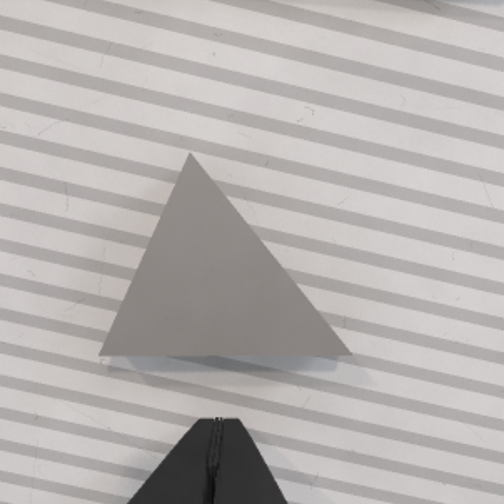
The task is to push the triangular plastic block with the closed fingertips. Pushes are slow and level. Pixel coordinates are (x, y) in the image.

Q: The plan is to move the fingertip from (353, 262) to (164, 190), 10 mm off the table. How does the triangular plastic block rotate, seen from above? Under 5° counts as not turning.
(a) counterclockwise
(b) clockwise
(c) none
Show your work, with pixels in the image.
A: In the image, it goes mostly left.
The center of mass is at (215, 286).
The push's line passes above the center of mass.
Pushing left, above the center of mass, turns it counterclockwise.
Answer: a
